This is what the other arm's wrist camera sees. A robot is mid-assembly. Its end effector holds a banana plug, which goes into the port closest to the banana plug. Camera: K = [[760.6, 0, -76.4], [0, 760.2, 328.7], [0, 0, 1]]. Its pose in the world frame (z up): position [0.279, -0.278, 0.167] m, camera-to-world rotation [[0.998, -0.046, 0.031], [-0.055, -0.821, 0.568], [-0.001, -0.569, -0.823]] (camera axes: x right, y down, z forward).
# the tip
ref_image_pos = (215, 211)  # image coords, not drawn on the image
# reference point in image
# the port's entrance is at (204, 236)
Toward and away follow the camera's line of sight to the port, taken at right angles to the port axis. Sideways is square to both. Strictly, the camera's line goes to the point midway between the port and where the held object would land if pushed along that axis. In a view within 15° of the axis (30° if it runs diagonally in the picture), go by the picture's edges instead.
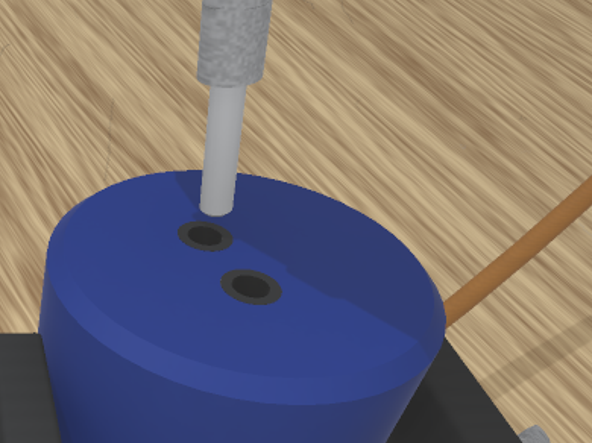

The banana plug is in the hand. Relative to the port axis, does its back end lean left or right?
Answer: left

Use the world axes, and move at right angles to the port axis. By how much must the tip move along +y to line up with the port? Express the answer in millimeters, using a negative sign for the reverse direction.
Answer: -1.5

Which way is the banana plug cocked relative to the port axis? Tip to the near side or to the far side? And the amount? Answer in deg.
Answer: 0°

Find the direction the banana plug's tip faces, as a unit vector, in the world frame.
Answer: [0.13, -0.31, -0.94]

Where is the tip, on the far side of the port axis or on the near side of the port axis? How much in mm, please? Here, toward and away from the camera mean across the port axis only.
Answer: 2.0 mm to the far side

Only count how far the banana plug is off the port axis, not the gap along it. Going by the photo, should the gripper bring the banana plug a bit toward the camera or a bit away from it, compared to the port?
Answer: A bit toward the camera, 2.0 mm.

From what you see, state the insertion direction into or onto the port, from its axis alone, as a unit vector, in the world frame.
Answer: [0.00, -0.25, -0.97]

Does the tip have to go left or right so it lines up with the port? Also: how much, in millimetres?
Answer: 0.5 mm left

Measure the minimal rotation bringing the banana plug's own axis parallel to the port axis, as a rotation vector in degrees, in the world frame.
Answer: [4, 7, -2]
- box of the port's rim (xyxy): [187, 226, 222, 245]
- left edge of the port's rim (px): (187, 232)
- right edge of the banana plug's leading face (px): (226, 212)
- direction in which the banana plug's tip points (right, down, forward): [0.14, 0.78, 0.61]
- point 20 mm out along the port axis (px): (244, 89)
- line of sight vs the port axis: 58°
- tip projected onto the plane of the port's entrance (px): (210, 229)
